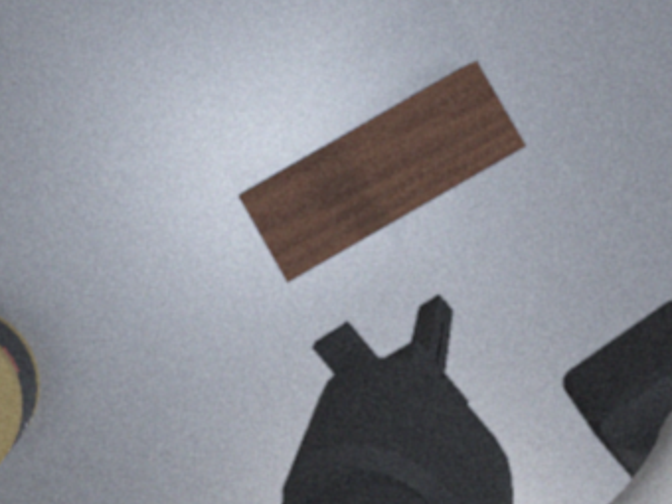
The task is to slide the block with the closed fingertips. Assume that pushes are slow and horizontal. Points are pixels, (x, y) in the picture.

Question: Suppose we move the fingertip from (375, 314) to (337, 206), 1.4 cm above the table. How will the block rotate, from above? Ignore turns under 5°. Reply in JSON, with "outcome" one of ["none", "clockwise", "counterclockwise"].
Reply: {"outcome": "clockwise"}

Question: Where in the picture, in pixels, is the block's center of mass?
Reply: (377, 171)
